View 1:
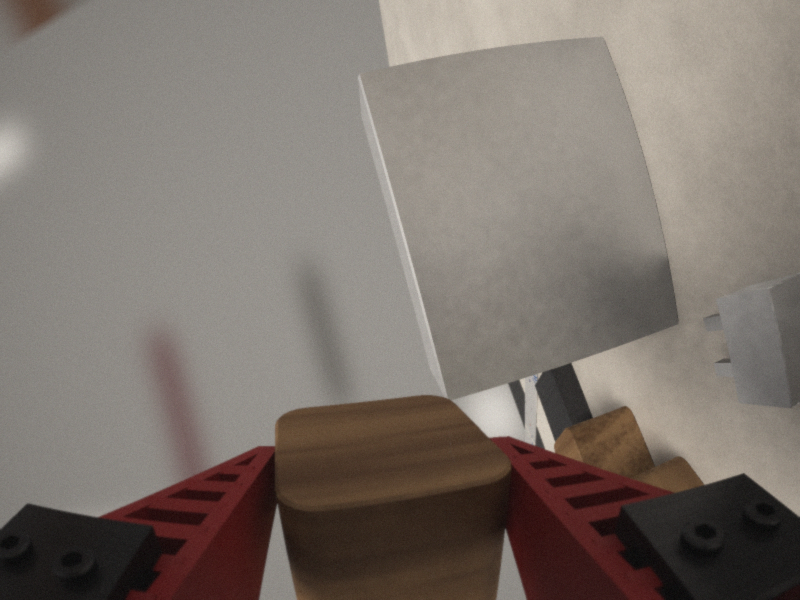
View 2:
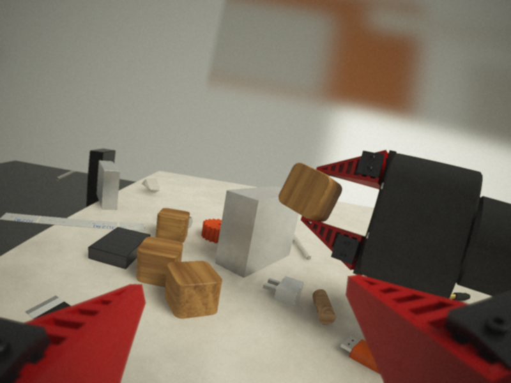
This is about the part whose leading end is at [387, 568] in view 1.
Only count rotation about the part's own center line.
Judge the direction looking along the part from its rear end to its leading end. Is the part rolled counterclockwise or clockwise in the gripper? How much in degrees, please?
11.2° counterclockwise
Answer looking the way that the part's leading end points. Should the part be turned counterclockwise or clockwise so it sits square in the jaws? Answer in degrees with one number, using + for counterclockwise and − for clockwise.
-11.2
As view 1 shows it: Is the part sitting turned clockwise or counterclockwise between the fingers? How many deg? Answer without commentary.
11.2° counterclockwise
